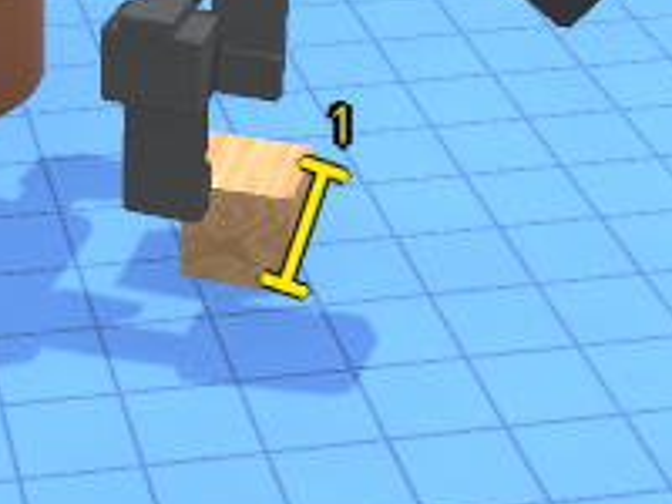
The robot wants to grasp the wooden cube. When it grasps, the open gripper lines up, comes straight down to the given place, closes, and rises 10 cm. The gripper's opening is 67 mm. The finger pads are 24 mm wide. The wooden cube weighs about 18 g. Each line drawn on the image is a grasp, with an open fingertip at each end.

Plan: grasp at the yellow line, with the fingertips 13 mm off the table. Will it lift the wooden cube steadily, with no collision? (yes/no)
yes
